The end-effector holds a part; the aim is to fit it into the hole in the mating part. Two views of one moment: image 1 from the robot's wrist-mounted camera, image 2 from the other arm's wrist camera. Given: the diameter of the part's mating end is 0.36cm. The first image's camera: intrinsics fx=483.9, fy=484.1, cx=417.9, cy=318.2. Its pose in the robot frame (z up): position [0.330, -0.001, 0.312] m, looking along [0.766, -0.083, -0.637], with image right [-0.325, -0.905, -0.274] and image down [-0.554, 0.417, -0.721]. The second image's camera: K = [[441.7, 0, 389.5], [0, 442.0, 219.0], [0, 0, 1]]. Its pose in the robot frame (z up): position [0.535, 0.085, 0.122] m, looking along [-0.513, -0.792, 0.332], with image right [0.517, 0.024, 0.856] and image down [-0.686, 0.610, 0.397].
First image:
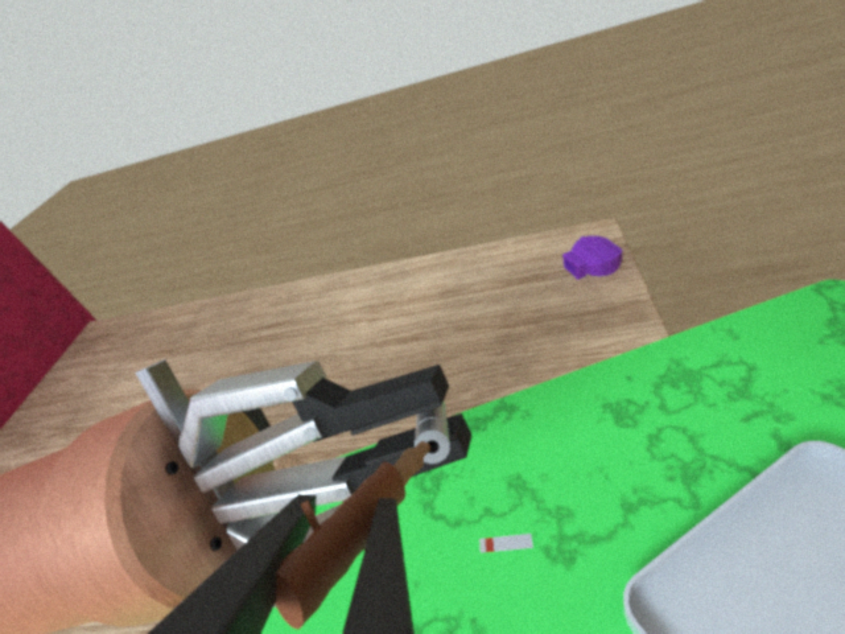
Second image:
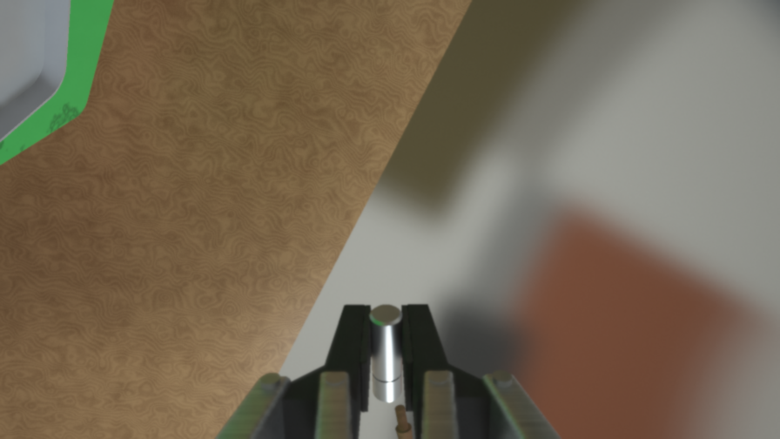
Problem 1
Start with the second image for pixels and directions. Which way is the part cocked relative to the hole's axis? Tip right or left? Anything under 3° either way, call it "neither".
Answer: left
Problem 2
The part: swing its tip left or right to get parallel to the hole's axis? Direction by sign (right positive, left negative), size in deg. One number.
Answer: +9
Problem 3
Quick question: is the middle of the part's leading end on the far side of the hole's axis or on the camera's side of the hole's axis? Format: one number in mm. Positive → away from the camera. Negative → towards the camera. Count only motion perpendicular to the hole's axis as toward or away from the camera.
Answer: -0.6
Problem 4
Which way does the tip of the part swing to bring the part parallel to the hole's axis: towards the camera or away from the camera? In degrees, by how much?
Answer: towards, 17°
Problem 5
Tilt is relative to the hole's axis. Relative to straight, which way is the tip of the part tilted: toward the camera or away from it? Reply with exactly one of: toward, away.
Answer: away
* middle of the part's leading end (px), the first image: (423, 447)
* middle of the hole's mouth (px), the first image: (432, 447)
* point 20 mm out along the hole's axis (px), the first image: (432, 481)
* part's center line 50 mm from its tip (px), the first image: (326, 555)
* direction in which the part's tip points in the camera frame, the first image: [0.35, -0.13, 0.93]
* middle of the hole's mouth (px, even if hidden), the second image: (387, 389)
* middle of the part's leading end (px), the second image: (399, 407)
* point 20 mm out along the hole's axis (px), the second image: (388, 428)
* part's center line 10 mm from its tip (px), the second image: (404, 432)
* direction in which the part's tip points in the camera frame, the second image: [-0.17, -0.97, -0.19]
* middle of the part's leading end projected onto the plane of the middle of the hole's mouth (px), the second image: (399, 391)
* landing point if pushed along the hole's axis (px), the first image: (424, 434)
